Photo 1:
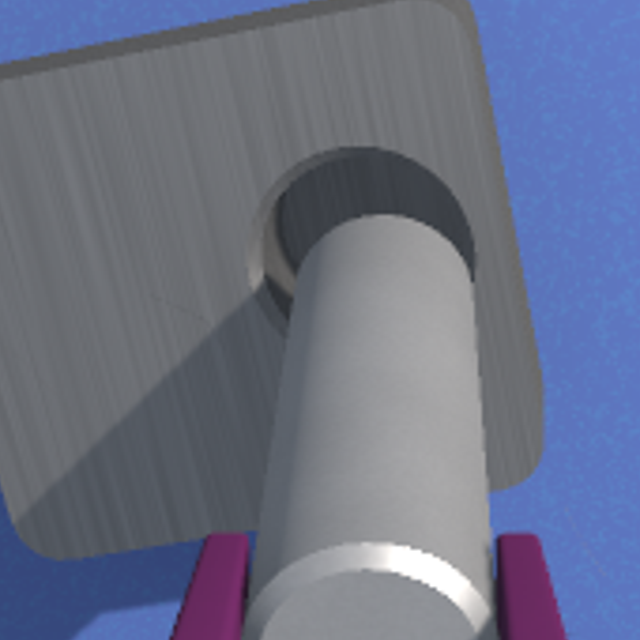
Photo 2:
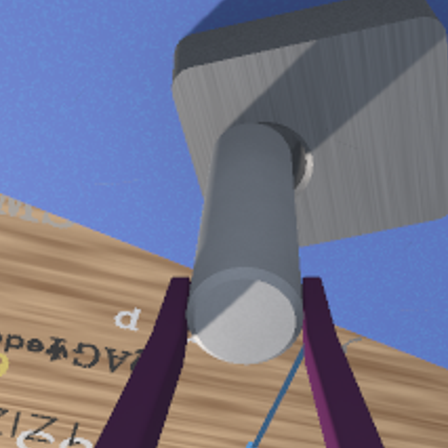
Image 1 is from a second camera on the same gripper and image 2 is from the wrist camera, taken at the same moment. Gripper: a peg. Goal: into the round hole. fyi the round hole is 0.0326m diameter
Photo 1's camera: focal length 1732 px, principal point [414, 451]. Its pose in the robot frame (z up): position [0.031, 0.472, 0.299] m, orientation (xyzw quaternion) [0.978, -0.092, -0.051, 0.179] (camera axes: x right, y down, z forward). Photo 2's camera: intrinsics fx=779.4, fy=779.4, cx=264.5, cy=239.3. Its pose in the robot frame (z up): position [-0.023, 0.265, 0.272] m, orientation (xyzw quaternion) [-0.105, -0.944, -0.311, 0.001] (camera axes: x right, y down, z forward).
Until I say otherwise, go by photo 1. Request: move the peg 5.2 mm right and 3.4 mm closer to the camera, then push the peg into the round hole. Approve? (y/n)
No. That move goes the wrong way. Tilt the peg's tail end 6° left and 6° closer to the camera, pivoting on its leading end. Move the peg 5.2 mm left and 3.4 mm closer to the camera. Then guide it straight in.
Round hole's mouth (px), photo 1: [360, 260]
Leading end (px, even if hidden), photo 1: [383, 294]
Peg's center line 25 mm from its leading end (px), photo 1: [381, 362]
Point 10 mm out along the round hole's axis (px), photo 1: [354, 277]
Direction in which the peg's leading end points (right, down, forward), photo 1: [0.00, -0.48, 0.88]
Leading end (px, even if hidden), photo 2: [251, 159]
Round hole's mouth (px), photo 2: [261, 167]
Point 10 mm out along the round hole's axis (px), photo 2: [263, 182]
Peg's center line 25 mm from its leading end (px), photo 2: [250, 189]
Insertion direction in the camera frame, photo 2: [-0.07, -0.59, 0.81]
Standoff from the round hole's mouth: 1.9 mm
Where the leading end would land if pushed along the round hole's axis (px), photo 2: [251, 156]
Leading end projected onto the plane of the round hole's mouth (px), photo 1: [384, 290]
